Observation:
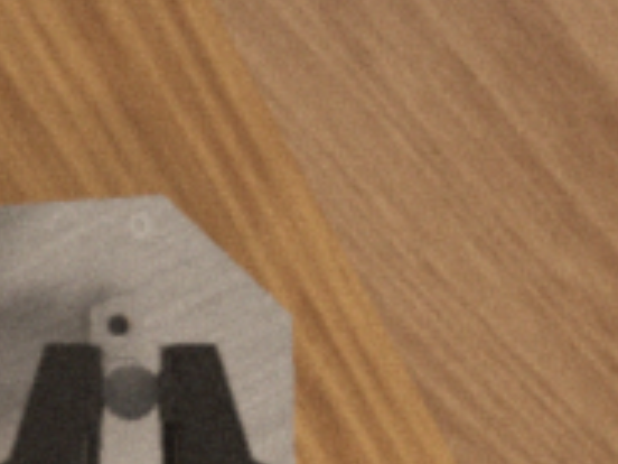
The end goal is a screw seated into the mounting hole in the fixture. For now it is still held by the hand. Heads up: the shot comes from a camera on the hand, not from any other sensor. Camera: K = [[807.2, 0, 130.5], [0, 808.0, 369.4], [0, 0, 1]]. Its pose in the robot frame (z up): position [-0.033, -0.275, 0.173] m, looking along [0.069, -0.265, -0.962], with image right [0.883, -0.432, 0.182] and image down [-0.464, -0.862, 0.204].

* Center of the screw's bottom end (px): [131, 367]
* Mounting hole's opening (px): [118, 326]
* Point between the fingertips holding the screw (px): [130, 374]
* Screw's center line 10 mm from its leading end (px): [131, 380]
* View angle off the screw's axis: 12.5 deg
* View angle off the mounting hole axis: 13.1 deg
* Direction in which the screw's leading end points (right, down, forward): [0.00, -0.22, 0.98]
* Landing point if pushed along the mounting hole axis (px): [103, 336]

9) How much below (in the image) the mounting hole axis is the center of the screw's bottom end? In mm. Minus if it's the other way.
2.2

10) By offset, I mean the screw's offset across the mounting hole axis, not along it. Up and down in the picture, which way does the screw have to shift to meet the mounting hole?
Up

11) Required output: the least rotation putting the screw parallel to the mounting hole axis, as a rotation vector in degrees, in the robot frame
[4, 10, 0]

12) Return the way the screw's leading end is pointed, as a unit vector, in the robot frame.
[0.17, -0.07, -0.98]

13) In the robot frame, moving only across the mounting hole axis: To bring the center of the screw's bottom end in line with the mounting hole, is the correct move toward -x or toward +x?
+x

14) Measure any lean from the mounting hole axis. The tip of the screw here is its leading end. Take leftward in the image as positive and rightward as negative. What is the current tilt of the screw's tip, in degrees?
-10.5°

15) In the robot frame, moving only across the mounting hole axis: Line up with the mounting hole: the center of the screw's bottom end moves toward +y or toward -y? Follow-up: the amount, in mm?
0.4 mm +y

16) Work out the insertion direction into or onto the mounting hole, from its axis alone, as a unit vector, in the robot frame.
[0.00, 0.00, -1.00]
